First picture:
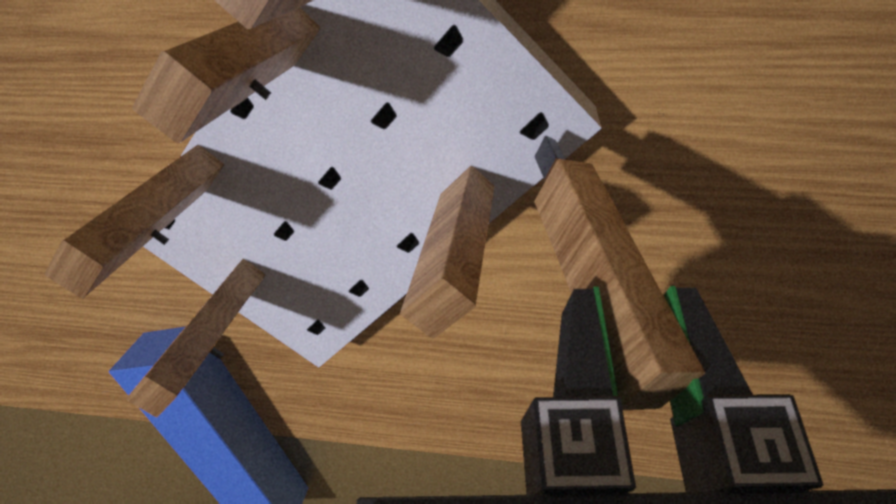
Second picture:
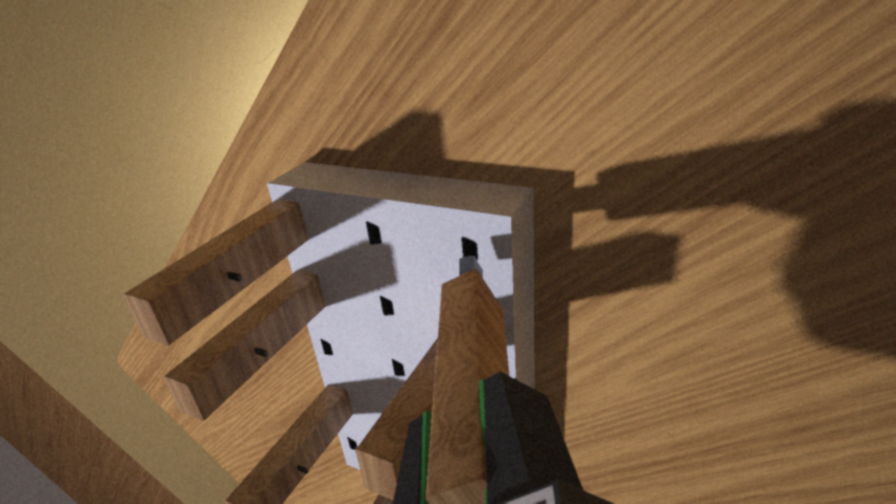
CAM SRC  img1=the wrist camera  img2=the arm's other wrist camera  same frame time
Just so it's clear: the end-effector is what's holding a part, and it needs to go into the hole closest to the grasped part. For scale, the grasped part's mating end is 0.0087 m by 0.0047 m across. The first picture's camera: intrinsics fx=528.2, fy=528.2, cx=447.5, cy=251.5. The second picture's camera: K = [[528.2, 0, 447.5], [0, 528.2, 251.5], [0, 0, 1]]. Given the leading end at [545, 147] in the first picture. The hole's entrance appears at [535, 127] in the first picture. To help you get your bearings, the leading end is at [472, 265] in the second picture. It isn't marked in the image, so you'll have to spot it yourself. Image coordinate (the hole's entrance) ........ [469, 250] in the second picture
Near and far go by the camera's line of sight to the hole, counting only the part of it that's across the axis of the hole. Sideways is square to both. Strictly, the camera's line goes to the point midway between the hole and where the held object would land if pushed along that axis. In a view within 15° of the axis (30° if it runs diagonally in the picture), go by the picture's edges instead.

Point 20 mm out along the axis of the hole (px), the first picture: [535, 152]
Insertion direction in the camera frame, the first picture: [0.14, -0.55, 0.82]
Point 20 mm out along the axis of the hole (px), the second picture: [442, 283]
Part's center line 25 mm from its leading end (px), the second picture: [472, 315]
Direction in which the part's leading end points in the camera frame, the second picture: [0.03, -0.51, 0.86]
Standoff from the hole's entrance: 8 mm
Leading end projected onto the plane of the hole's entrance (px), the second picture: [482, 252]
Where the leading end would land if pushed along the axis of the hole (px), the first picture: [545, 136]

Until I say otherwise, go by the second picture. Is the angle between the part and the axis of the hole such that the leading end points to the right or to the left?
Left

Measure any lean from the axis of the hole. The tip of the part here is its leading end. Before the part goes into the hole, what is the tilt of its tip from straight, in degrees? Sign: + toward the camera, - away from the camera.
-15°

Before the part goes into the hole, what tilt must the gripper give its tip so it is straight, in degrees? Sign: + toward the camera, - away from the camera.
+15°

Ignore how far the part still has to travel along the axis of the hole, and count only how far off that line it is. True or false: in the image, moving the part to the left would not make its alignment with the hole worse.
True

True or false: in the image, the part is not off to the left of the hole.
True

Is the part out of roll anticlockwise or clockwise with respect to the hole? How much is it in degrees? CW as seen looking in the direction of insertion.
25° anticlockwise

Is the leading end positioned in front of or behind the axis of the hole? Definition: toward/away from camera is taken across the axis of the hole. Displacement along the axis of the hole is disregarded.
In front

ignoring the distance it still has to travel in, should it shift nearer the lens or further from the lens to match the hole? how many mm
further from the lens, 3 mm
